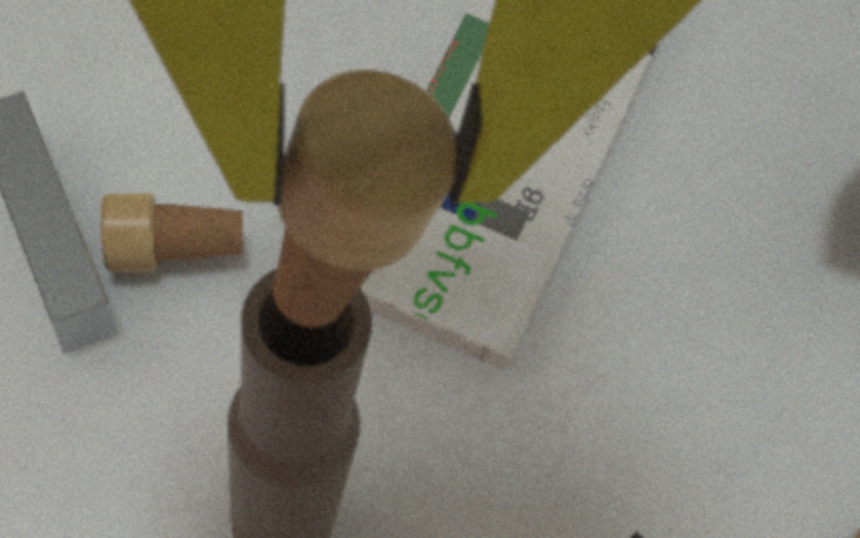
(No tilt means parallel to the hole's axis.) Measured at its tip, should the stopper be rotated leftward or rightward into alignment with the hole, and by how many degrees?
Rightward, 10°

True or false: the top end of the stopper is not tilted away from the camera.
False

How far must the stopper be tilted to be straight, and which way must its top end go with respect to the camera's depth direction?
2 degrees, top end toward the camera
